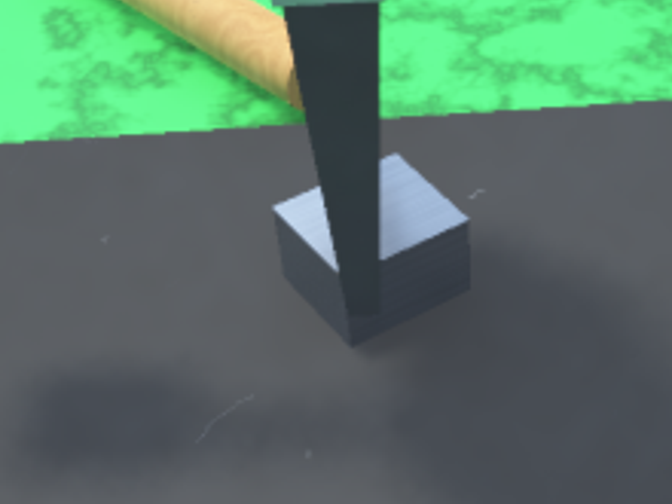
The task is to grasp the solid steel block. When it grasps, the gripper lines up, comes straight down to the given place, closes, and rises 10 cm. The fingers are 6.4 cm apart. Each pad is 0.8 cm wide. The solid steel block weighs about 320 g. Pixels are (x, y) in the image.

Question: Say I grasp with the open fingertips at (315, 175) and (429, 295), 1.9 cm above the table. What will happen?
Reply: It's held firmly, and lifts cleanly.
